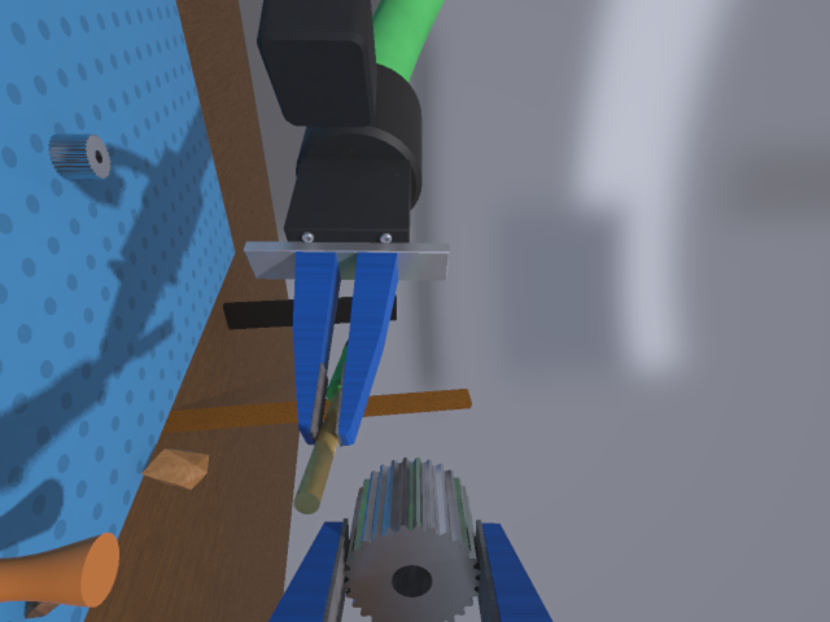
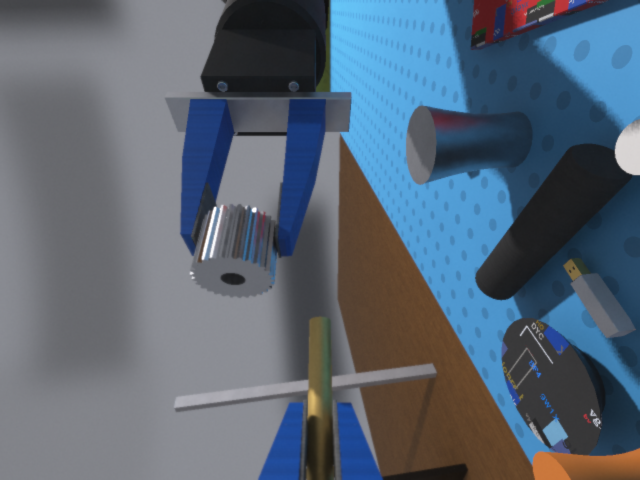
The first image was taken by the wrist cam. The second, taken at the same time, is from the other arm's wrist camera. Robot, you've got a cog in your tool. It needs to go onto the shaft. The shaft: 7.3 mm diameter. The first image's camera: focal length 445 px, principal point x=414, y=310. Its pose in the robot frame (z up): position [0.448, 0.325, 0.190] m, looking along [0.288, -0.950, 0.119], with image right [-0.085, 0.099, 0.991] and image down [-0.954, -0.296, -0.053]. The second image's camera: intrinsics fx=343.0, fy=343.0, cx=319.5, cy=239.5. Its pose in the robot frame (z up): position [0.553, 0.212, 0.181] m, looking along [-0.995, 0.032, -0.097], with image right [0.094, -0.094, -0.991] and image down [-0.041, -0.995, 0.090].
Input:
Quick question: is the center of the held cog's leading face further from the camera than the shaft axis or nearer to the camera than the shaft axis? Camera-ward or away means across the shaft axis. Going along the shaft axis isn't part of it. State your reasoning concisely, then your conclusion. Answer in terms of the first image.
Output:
The first image: leading end at x=412, y=505, shaft at x=306, y=503
The second image: leading end at x=233, y=279, shaft at x=320, y=321
Let g be the gap along the axis, d the offset away from the first image's camera, and s the offset to the right in the first image
s ≈ 27.6 mm
In the first image it looks -6.0 mm out along the axis: 0.67 g + 0.73 d - 0.11 s = -6.0
In the second image it looks 13.9 mm out along the axis: 0.92 g - 0.38 d - 0.07 s = 13.9
Solving: g = 11.3 mm, d = -14.4 mm
Final answer: nearer
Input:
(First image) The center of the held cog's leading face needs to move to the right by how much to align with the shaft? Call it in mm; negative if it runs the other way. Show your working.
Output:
Leading end at x=412, y=505, shaft at x=306, y=503
Gap along the axis ≈ 11.1 mm
Pushed straight on, it lands at x=412, y=476
Its miss has a component of 99.9 px to the right
Scale that way ≈ 3.62 px/mm
Offset = 99.9 / 3.62 = 27.6 mm
Final answer: -27.6
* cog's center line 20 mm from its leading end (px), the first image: x=412, y=574
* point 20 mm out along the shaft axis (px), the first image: x=286, y=563
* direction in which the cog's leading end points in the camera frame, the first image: [0.00, -0.29, 0.96]
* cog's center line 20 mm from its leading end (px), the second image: x=241, y=232
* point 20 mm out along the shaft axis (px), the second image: x=320, y=270
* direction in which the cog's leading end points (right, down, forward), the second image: [0.00, 0.81, -0.59]
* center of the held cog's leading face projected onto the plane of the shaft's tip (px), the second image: x=227, y=309
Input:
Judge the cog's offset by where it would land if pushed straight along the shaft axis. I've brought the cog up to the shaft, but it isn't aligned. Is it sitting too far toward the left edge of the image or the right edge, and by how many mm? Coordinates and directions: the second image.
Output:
The left edge, 30.6 mm
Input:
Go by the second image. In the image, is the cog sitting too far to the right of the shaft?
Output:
No
